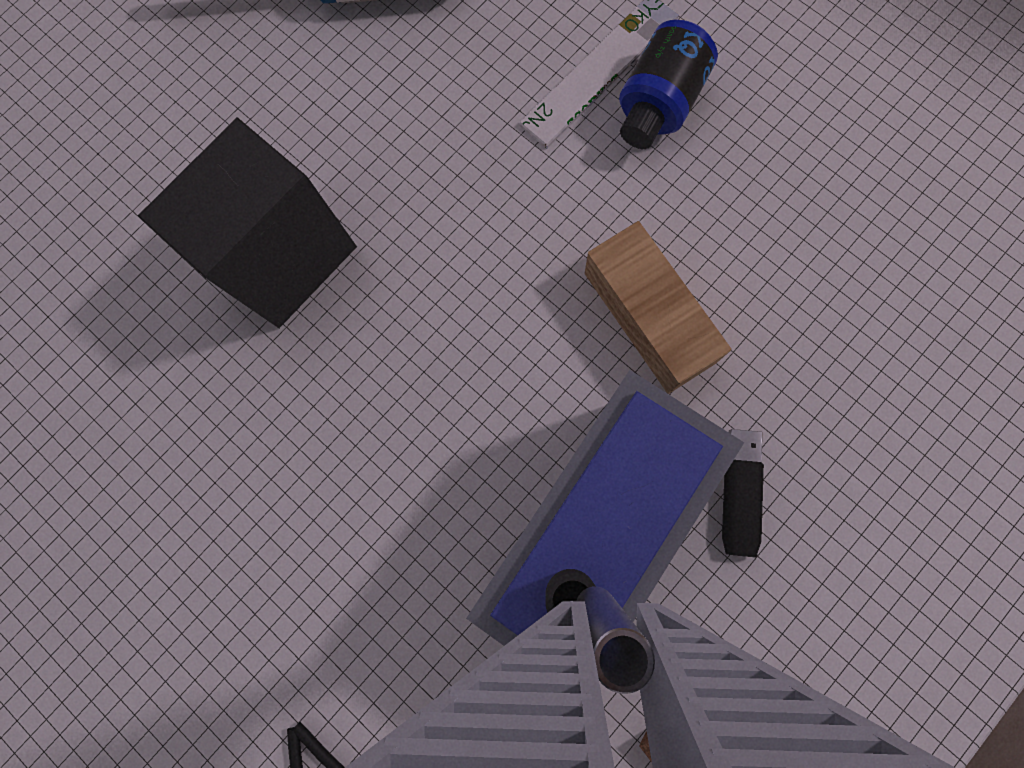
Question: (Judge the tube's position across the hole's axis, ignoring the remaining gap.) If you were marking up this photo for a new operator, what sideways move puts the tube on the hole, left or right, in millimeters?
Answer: Left, 5.3 mm
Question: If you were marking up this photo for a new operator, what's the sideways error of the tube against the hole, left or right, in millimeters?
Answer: Right, 5.3 mm
